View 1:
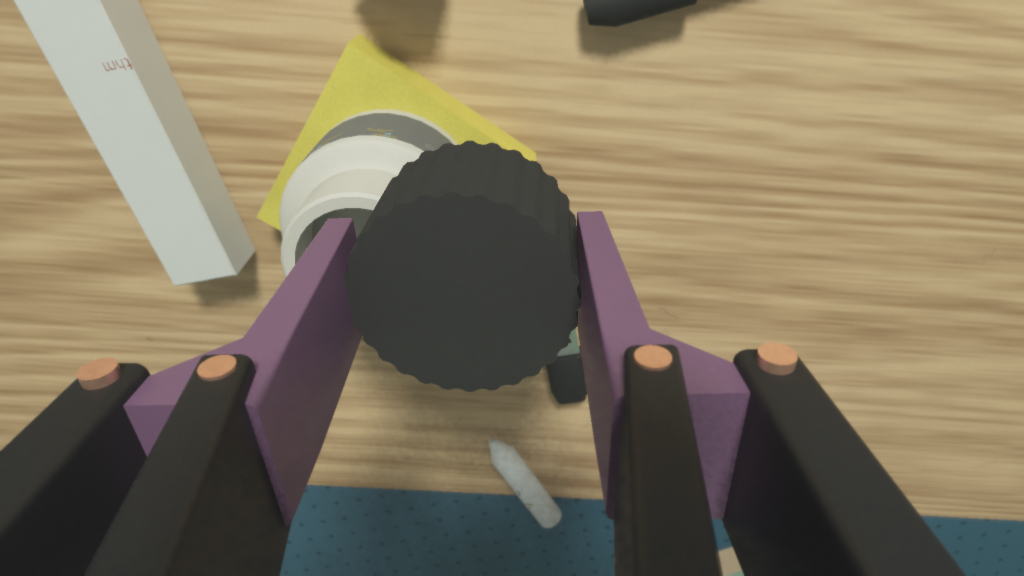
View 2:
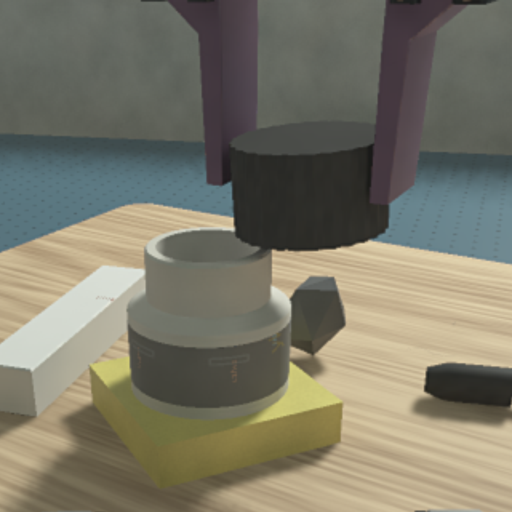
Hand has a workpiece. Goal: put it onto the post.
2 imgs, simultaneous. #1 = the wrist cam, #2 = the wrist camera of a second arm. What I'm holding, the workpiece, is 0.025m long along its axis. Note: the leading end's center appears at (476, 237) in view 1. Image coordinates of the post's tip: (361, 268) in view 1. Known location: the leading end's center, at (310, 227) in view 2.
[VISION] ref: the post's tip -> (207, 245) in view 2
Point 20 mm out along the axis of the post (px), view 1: (341, 315)
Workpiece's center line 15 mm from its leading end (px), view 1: (468, 273)
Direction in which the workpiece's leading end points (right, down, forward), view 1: [0.06, -0.54, 0.84]
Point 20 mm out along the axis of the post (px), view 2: (206, 177)
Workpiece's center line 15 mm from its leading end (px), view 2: (309, 175)
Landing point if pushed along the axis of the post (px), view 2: (309, 247)
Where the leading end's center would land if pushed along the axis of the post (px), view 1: (478, 226)

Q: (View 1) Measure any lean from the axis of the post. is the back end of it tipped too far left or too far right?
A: left

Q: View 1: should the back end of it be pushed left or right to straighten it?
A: right

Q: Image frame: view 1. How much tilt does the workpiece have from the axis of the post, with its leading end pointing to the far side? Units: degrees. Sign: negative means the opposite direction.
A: -2.2

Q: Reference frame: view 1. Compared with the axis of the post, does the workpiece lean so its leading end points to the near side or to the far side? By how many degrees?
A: 2.2 degrees to the near side

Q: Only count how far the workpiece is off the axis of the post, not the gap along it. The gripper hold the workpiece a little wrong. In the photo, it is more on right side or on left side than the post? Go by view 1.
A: Right side

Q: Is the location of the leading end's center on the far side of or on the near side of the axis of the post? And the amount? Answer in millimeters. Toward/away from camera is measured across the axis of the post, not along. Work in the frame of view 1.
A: 20 mm to the near side

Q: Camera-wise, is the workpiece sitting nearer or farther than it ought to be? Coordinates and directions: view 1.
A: nearer
